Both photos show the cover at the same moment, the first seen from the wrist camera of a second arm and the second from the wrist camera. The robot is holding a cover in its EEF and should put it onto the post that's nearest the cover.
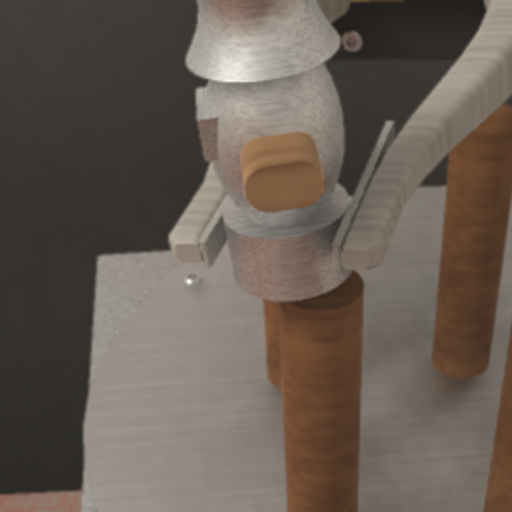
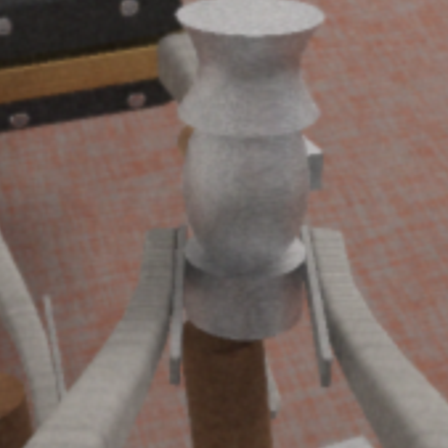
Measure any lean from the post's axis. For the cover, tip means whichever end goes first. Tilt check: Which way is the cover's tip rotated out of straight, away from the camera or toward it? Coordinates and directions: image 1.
The tip is rotated 2° toward the camera.
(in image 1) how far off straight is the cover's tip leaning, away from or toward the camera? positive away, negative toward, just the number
-2°
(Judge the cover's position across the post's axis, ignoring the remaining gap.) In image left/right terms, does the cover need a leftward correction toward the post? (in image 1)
No
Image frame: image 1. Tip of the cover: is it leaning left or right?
Right.
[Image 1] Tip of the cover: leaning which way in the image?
Right
